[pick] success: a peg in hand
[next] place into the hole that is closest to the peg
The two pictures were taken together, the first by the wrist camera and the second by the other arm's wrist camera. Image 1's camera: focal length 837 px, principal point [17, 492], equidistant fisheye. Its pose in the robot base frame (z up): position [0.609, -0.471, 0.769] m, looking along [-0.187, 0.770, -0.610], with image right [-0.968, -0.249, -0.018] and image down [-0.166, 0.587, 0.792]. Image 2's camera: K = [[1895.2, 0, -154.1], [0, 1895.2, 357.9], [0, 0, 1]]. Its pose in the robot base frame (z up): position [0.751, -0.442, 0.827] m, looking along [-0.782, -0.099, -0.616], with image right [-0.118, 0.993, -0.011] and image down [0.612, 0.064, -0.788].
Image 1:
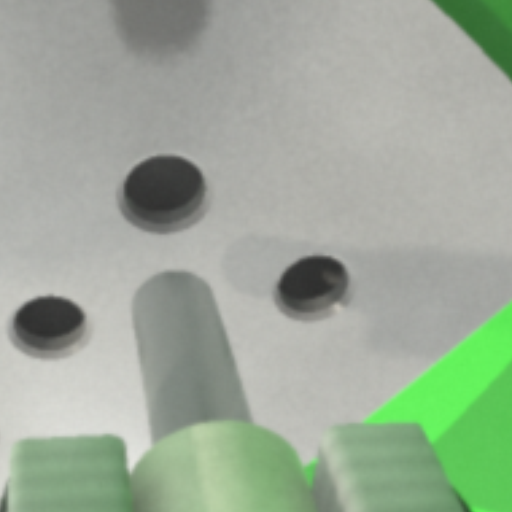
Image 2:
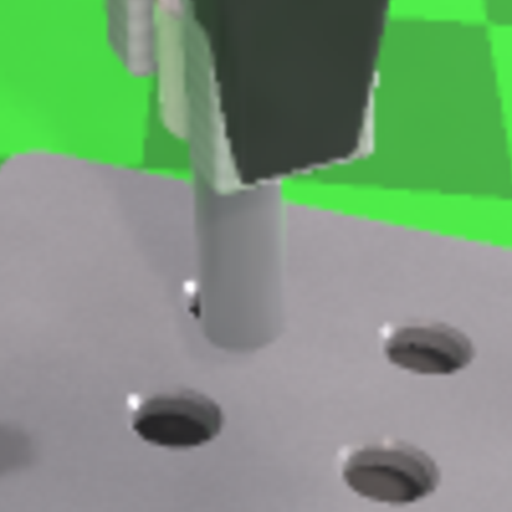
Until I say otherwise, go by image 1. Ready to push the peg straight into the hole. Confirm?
No. Tilt the peg's rear end 8.4° away from the camera, pivoting on its tip. Move the peg 1.7 mm right and 6.7 mm toward the camera. Then slide it straight in.
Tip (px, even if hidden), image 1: [172, 303]
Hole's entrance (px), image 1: [165, 194]
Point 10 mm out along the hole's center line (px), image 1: [176, 245]
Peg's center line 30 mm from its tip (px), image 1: [216, 498]
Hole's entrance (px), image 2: [173, 415]
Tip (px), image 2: [242, 330]
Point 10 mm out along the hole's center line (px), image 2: [182, 346]
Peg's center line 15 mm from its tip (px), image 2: [239, 221]
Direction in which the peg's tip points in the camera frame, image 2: [0.16, 0.76, 0.63]
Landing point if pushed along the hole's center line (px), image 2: [231, 408]
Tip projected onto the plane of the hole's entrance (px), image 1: [161, 243]
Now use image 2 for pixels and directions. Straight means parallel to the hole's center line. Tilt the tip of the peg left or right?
Left
